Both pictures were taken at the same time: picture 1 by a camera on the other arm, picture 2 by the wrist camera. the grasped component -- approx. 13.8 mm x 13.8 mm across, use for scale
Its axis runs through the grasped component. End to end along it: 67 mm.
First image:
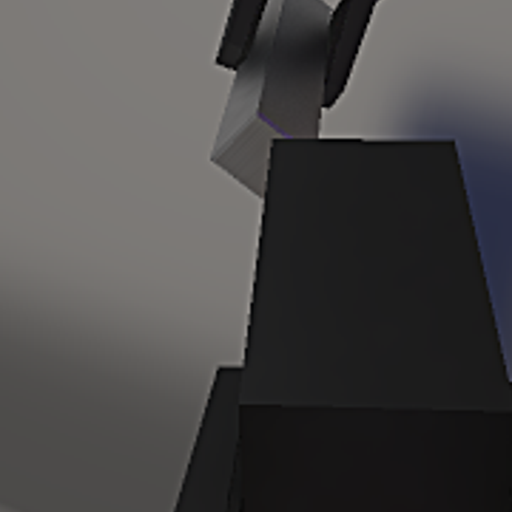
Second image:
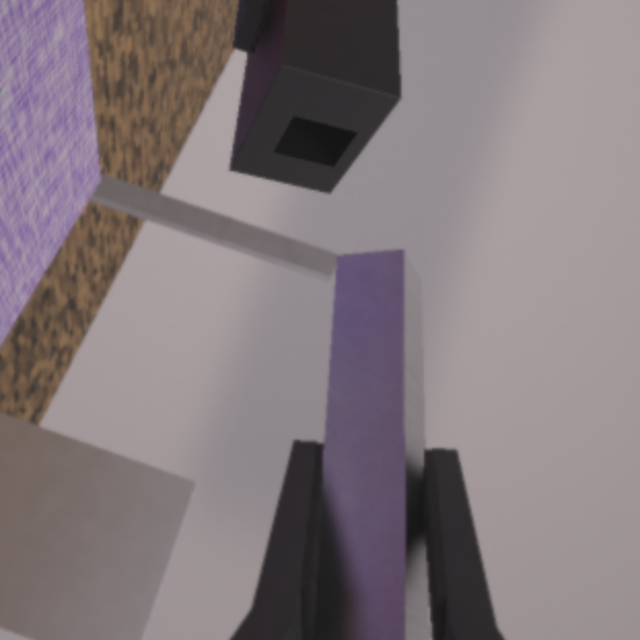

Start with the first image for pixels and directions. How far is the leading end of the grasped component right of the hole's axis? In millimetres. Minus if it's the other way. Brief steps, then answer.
Tip at (262, 159), hole at (349, 265)
Gap along the axis ≈ 26.8 mm
Pushed straight in, it lands at (248, 258)
Its miss has a component of 101.3 px left
Scale that way ≈ 6.61 px/mm
Offset = 101.3 / 6.61 = 15.3 mm
So: -15.3
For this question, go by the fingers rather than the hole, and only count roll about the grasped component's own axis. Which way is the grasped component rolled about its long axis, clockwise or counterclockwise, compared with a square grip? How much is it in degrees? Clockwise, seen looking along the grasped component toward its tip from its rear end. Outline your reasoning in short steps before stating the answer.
Across its tip, its midline runs from (235, 139) to (289, 180)
Square in the fingers, that would run from (230, 146) to (294, 173)
So it's rolled about 17° counterclockwise
So: 17° counterclockwise
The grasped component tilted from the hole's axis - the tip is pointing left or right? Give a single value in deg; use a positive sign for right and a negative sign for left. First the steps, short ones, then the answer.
Tip at (262, 159)
50 mm back along its center line: (287, 39)
If it were straight, that would be at (279, 39)
The difference has a component of 7.9 px right
At about 4.31 px/mm, that's 7.9 / 4.31 = 1.8 mm
Its rear end leans asin(1.8 / 50) = 2° that way, so its tip points left
So: -2
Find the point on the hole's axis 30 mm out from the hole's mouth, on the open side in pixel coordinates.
(347, 155)
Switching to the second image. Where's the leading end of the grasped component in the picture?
(380, 265)
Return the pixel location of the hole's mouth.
(314, 142)
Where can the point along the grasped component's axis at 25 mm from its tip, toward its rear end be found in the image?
(377, 396)
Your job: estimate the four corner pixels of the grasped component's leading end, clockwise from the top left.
(341, 254), (401, 248), (418, 276), (360, 281)
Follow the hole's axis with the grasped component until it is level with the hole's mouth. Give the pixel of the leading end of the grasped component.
(378, 156)
